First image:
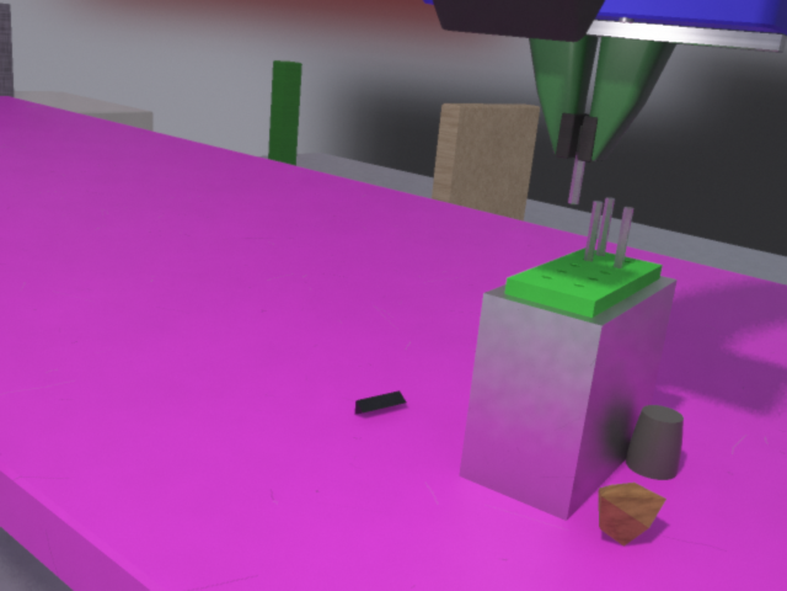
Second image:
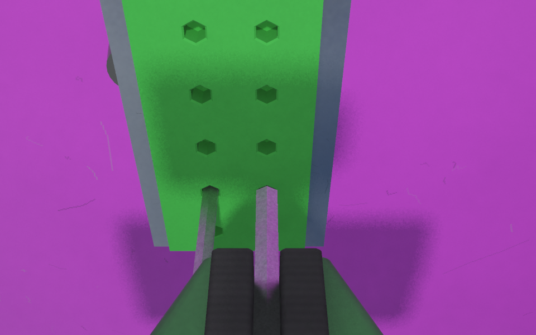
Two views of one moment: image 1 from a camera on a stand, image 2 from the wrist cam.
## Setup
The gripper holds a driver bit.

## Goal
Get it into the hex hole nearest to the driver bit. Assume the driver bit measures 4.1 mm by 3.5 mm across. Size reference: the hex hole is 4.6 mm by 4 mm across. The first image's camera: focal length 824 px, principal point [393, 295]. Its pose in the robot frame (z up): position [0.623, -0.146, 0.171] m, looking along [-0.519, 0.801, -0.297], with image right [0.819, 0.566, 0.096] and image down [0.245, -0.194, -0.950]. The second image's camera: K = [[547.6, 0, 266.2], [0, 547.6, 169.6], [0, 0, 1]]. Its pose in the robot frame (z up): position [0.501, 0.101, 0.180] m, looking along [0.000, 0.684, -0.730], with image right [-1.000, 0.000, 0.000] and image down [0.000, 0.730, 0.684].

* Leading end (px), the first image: [573, 203]
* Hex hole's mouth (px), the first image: [562, 270]
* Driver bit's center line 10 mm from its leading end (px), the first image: [577, 179]
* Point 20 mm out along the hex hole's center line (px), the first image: [569, 223]
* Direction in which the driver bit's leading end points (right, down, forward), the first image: [-0.10, 0.95, 0.30]
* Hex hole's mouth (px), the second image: [266, 95]
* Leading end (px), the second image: [266, 193]
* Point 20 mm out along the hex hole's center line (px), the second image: [266, 161]
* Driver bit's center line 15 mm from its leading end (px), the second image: [266, 265]
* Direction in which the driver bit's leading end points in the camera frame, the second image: [0.00, -0.68, 0.73]
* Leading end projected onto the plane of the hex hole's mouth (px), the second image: [266, 95]
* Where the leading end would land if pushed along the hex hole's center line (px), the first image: [562, 270]
